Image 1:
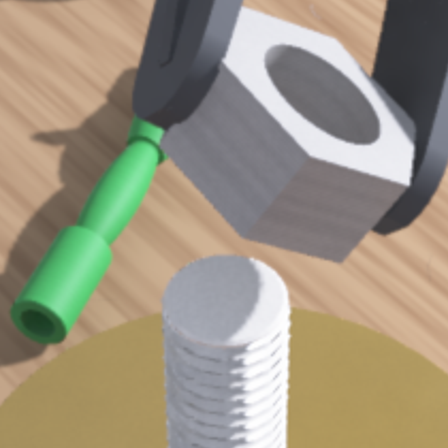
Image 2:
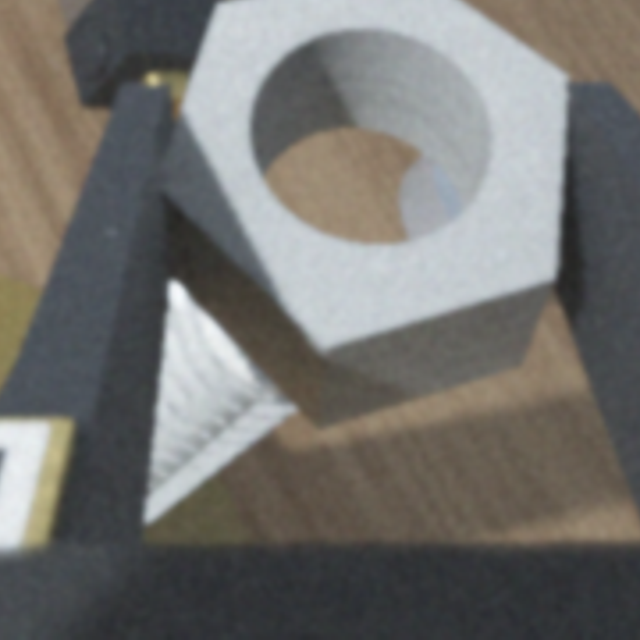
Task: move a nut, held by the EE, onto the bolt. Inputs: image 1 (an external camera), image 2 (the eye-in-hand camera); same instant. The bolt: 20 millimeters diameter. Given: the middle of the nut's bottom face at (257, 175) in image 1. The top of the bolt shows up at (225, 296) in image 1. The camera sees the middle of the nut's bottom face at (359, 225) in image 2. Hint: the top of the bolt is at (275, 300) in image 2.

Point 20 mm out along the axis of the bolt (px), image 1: (224, 204)
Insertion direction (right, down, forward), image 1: [-0.02, 0.70, 0.71]
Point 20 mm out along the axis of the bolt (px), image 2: (387, 204)
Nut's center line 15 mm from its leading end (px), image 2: (368, 140)
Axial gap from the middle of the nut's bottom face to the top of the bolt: 2.13 cm
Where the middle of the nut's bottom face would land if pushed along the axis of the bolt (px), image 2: (237, 329)
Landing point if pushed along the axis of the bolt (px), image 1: (256, 273)
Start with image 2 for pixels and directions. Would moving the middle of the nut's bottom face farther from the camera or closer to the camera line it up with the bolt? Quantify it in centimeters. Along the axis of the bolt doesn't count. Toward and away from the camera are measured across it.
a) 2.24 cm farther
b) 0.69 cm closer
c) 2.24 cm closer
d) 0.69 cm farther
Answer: d
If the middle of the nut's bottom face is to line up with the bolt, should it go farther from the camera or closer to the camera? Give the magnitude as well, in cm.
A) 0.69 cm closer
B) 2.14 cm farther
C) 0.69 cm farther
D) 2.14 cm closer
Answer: C
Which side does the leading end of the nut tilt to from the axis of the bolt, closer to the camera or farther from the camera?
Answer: Farther
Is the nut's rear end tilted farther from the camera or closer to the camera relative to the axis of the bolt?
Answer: Closer
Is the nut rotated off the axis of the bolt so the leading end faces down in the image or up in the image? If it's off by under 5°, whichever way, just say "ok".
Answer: Down
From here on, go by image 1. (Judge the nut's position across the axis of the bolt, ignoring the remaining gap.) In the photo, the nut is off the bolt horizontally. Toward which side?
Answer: The right side
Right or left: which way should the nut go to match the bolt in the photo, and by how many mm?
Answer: Left, 4.9 mm
